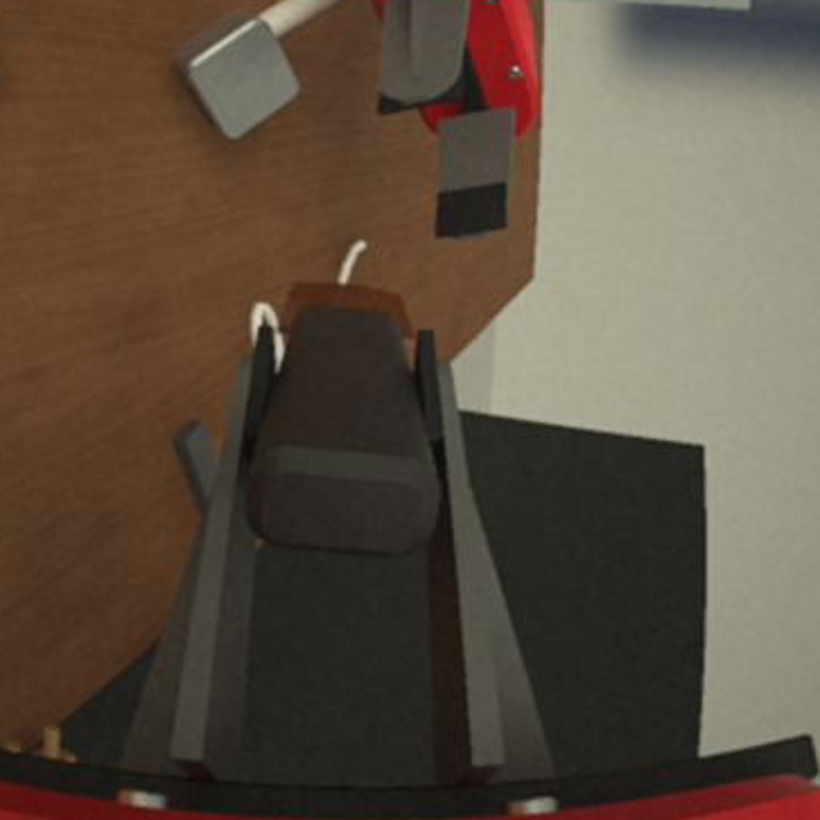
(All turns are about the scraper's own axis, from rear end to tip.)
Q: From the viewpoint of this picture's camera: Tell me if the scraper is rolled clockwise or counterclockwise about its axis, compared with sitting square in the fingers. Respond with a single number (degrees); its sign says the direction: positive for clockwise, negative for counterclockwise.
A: 5
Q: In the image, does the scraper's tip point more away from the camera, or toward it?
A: Away
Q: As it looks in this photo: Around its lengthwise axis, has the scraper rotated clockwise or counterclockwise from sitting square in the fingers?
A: Clockwise
